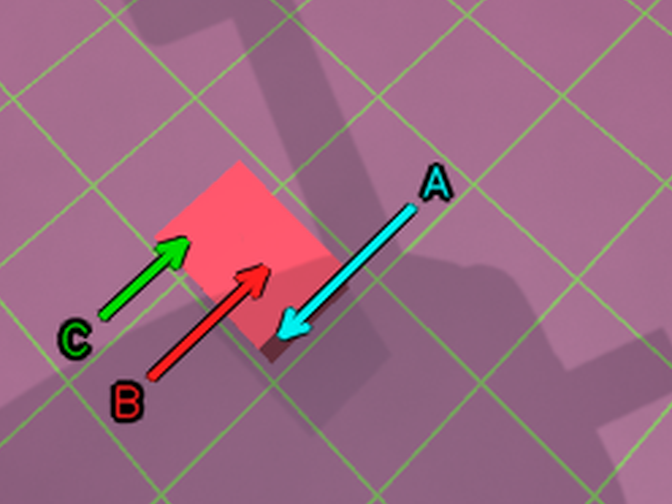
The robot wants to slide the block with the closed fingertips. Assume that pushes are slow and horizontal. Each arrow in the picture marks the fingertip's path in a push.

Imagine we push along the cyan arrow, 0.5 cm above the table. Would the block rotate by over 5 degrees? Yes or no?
Yes
